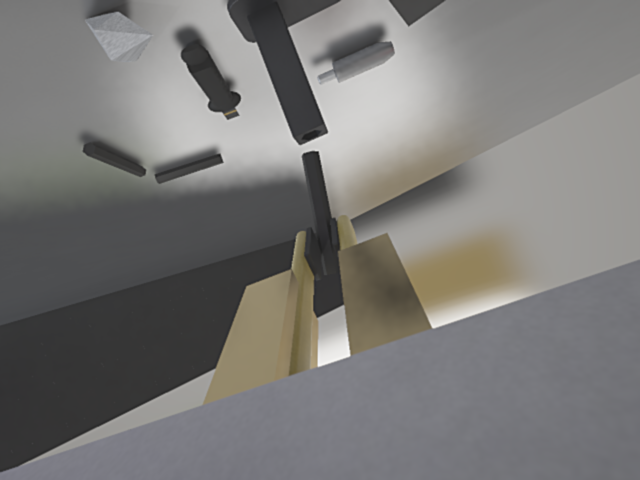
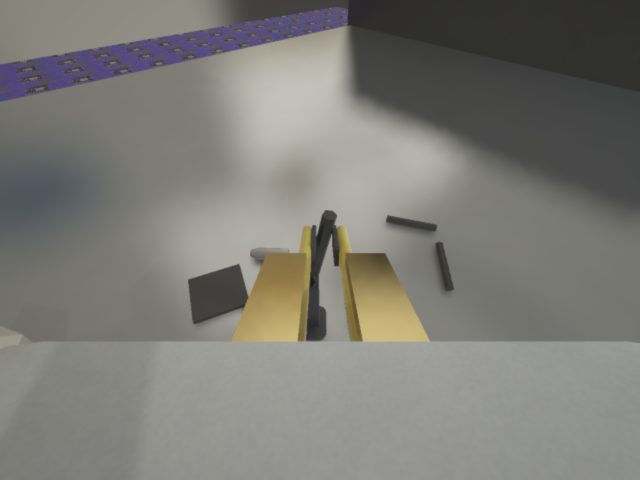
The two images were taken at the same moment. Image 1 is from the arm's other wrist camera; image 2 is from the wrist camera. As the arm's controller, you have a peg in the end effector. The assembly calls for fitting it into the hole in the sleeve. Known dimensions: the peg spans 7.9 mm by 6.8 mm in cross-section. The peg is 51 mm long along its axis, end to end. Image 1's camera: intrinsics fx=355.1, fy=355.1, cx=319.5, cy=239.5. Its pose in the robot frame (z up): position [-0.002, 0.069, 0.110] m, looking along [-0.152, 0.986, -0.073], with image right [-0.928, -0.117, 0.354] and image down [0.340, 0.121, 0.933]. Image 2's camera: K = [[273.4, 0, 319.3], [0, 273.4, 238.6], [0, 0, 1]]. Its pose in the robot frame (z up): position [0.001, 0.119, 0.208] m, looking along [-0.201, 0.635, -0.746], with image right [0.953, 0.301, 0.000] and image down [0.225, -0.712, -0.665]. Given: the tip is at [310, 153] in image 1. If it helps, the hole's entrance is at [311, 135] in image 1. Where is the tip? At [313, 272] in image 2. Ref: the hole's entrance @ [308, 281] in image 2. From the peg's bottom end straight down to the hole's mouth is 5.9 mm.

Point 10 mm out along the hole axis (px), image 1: [320, 157]
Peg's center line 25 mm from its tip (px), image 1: [321, 211]
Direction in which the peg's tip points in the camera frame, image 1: [-0.19, -0.98, 0.05]
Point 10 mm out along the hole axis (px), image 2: [307, 272]
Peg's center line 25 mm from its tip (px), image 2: [320, 247]
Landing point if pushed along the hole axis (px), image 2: [313, 277]
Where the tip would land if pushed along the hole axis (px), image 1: [305, 140]
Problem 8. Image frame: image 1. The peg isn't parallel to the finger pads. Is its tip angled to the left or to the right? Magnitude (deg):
10 degrees right
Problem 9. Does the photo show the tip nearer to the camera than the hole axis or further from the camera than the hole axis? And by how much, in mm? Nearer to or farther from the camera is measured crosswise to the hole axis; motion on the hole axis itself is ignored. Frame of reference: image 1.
3 mm further
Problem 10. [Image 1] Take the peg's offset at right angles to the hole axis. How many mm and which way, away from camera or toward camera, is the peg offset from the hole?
3 mm away from the camera.
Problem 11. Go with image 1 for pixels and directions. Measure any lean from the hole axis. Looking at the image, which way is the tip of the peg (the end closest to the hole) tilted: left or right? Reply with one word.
right
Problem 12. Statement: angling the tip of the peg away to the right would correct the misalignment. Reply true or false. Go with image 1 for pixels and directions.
false
